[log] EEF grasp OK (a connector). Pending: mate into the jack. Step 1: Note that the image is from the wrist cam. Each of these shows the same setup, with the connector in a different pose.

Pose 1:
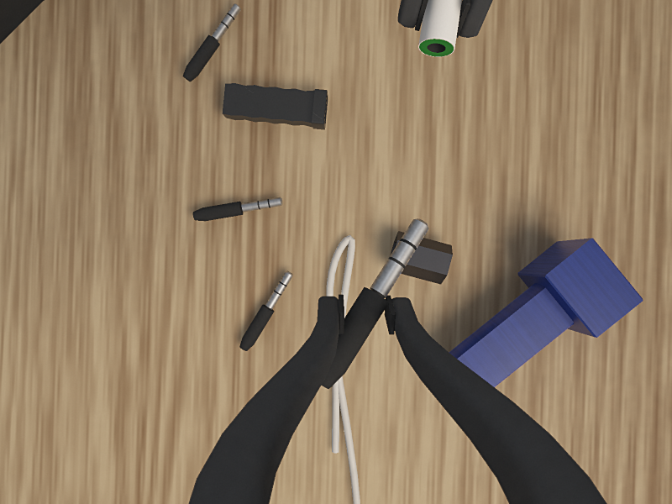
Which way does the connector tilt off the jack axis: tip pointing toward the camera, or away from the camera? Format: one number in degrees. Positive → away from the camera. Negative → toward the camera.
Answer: 9
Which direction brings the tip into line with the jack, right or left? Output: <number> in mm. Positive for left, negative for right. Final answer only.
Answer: 4
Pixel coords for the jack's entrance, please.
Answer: [436, 48]
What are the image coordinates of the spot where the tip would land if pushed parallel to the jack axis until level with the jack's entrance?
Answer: [448, 50]

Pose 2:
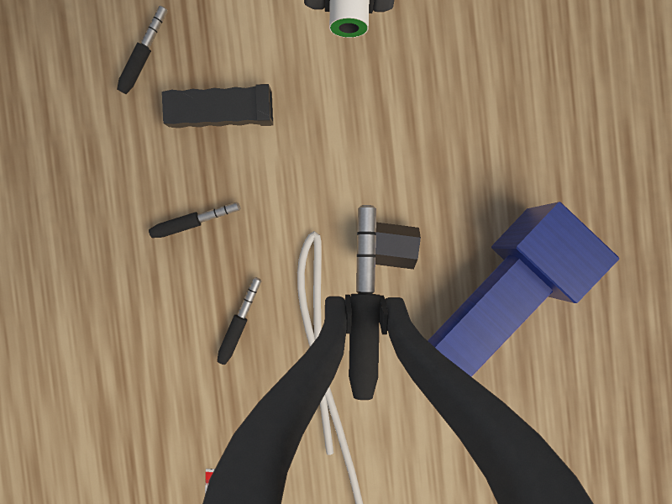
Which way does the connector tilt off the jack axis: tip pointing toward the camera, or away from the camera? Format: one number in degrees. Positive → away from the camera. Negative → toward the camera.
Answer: 0
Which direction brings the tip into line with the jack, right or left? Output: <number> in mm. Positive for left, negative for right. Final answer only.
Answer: 7
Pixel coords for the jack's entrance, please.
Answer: [348, 28]
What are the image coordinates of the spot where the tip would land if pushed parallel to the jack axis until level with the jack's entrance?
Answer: [370, 42]

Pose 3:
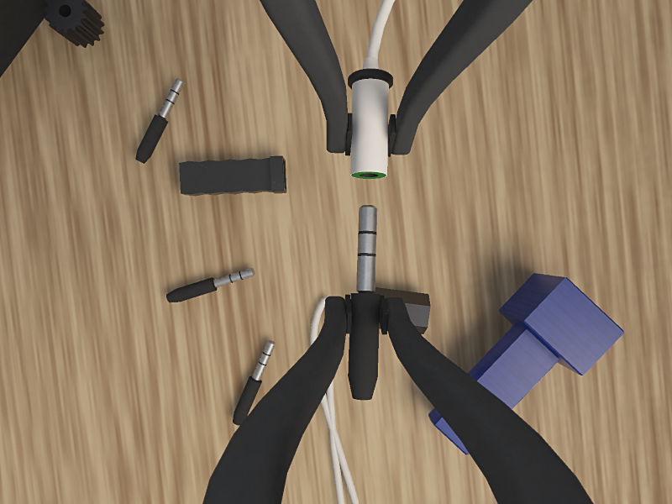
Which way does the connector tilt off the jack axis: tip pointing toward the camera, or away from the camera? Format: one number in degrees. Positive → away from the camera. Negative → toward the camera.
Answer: 3
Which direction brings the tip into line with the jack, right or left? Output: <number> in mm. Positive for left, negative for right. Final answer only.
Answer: 0
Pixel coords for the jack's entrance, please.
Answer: [368, 175]
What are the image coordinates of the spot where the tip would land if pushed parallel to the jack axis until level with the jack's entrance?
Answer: [368, 175]

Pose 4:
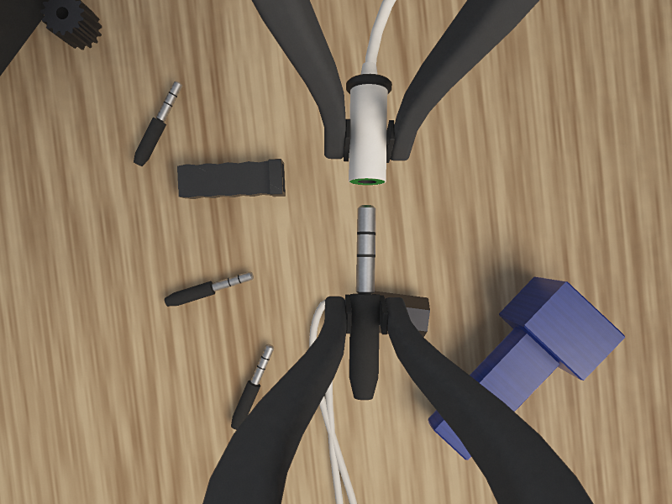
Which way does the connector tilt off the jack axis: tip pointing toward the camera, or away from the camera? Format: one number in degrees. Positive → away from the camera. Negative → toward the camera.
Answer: 0
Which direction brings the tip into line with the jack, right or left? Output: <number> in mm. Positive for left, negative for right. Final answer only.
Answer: 0
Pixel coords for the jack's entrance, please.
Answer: [367, 181]
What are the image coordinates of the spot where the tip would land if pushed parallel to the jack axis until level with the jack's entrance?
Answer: [367, 181]

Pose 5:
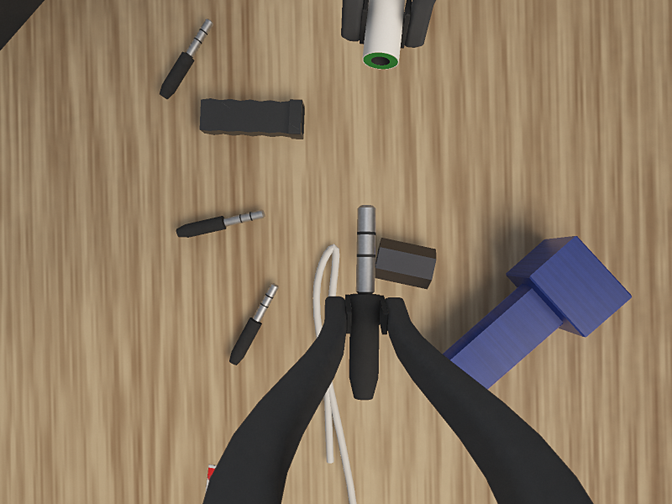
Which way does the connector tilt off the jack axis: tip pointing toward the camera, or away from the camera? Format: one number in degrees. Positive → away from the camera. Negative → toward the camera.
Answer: -1
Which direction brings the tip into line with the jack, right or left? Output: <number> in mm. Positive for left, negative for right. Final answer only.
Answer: 1
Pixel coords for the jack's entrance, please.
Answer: [380, 61]
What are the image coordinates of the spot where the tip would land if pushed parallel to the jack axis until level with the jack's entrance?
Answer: [382, 59]

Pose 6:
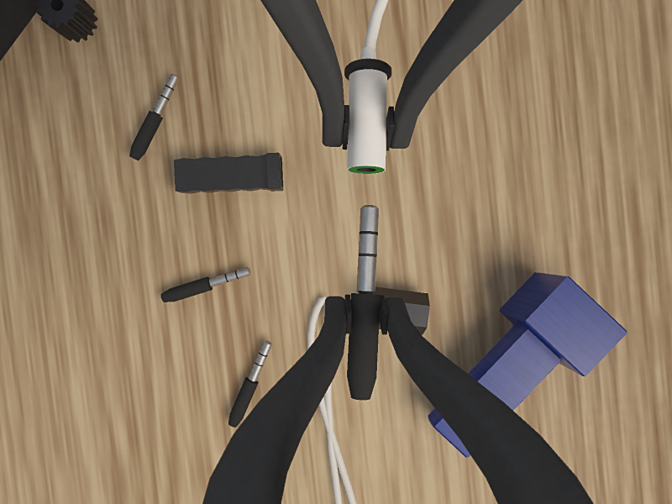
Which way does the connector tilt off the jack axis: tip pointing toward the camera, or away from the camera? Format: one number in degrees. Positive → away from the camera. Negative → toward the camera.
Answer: 2
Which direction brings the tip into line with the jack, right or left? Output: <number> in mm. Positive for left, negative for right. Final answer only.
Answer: 1
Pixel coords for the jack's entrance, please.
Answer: [366, 169]
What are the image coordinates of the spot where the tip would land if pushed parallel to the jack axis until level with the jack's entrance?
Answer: [370, 173]
